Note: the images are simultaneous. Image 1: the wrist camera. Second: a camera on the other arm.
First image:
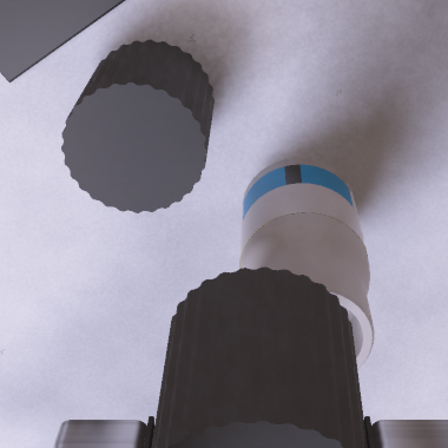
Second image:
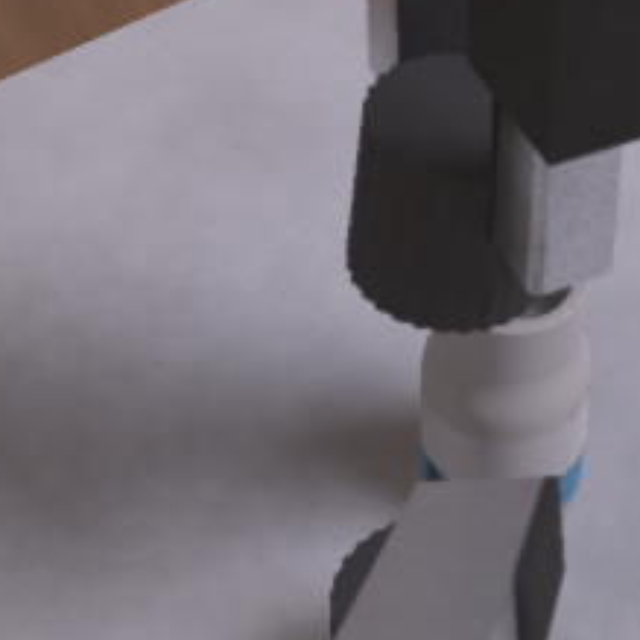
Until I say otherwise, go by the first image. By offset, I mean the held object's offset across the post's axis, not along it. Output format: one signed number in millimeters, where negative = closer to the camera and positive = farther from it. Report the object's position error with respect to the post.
-18

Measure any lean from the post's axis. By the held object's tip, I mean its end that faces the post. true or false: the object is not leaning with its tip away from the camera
true

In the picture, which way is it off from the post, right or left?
left

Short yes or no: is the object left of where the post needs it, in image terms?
Yes

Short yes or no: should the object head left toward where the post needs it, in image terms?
No
